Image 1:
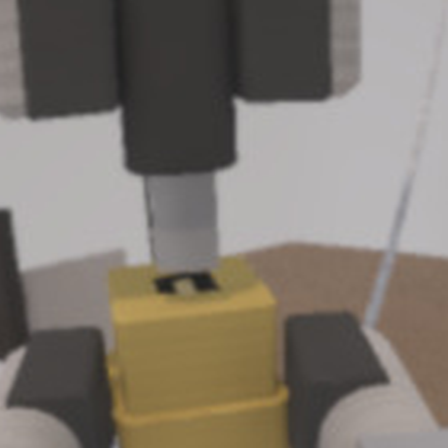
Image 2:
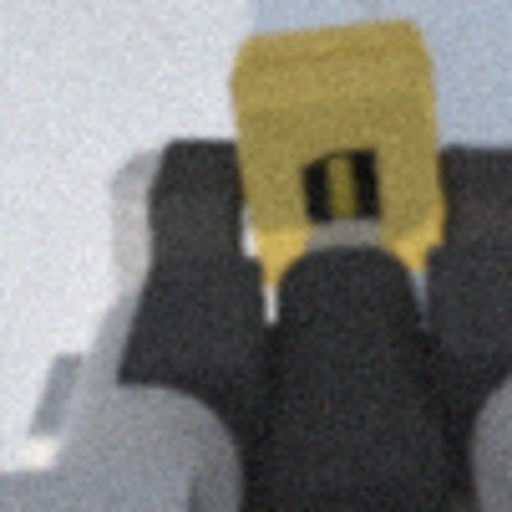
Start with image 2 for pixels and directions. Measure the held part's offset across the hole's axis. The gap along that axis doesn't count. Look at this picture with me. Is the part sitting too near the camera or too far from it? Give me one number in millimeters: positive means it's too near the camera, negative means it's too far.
-5.3 mm

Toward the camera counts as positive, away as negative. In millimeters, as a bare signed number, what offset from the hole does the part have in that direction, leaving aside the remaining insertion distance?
-5.3
